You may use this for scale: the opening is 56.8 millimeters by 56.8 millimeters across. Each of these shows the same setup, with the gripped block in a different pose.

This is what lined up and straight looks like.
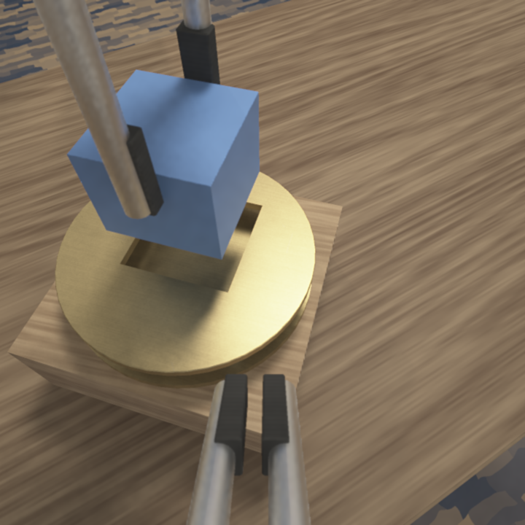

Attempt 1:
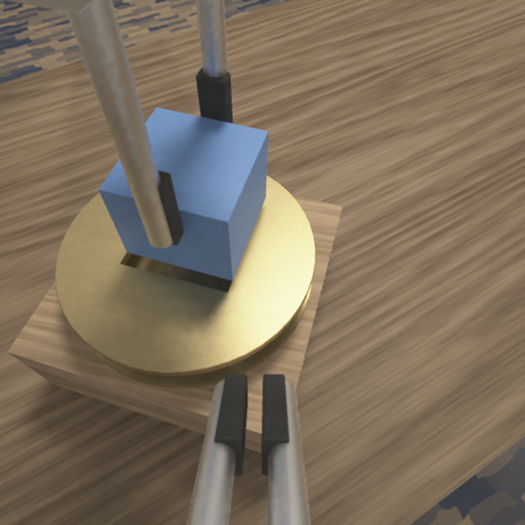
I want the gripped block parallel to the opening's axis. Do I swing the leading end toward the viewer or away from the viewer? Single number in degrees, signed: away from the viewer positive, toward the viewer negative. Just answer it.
-1
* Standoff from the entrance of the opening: 6 mm

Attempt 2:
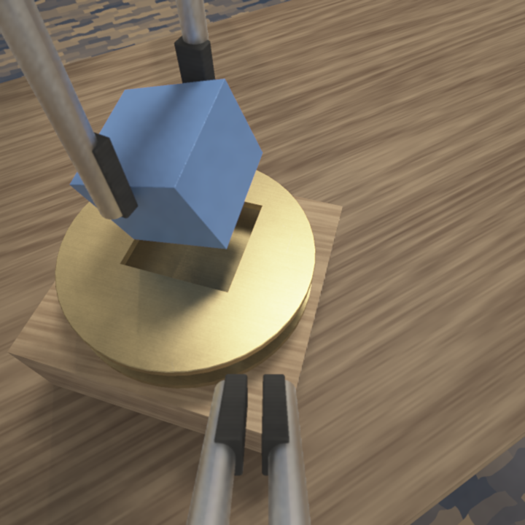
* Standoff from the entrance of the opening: 19 mm

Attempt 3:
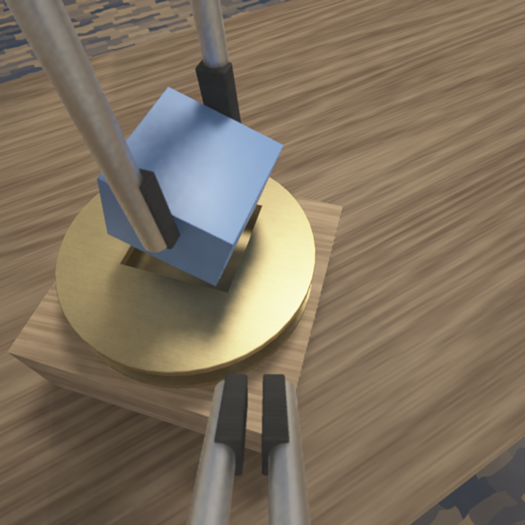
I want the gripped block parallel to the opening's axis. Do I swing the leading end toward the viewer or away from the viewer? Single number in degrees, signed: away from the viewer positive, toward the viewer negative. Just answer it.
-13
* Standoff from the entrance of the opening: 15 mm

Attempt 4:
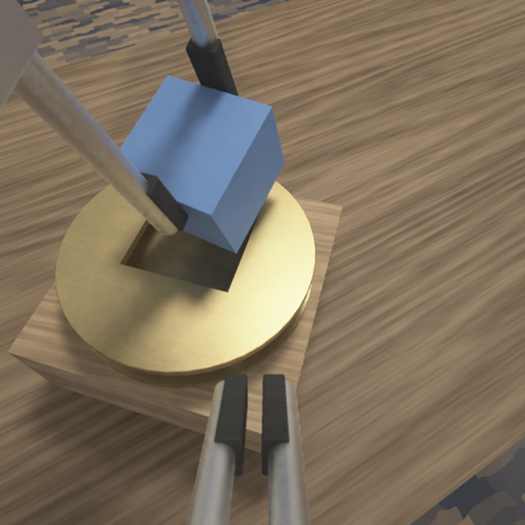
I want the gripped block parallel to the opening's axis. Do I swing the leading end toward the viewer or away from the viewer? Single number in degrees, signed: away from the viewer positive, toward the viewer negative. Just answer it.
-12
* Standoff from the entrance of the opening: 11 mm

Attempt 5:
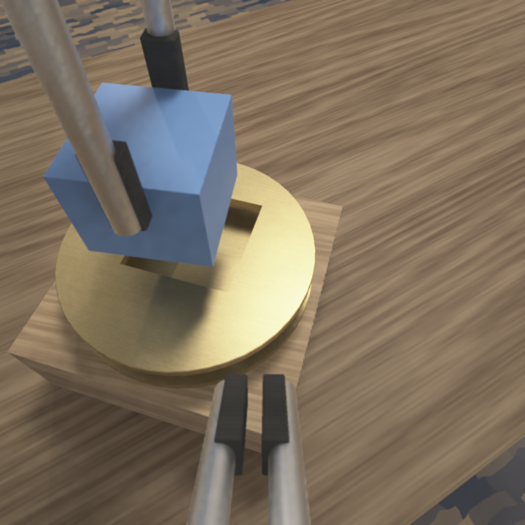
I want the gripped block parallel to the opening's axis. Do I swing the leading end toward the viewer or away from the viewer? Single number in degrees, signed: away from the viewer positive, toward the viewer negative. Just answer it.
0
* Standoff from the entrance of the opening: 26 mm

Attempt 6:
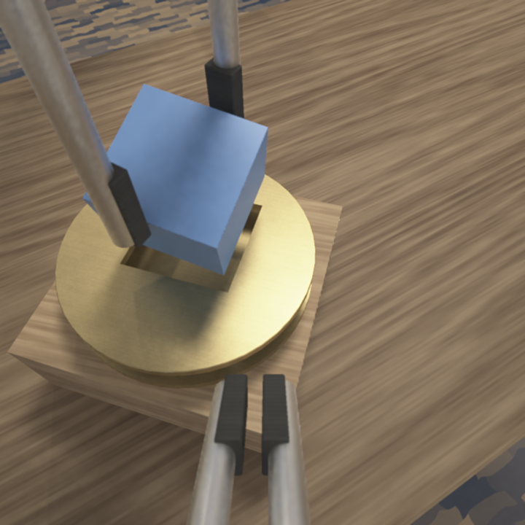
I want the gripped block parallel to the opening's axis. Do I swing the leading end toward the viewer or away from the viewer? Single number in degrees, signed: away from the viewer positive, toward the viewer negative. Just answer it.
-19
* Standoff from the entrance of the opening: 17 mm

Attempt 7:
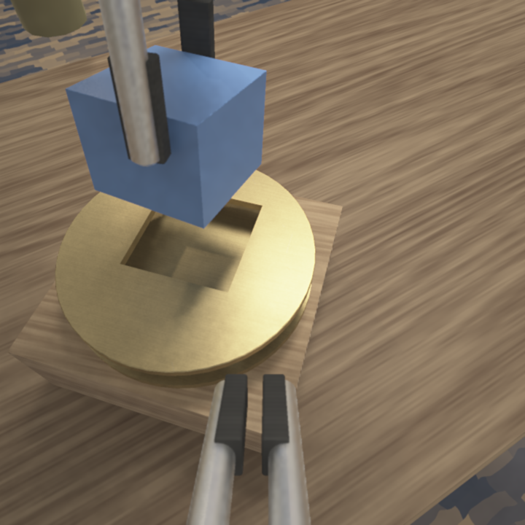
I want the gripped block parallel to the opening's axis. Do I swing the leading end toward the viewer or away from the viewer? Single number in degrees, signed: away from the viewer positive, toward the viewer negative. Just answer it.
+10
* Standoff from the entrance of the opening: 34 mm
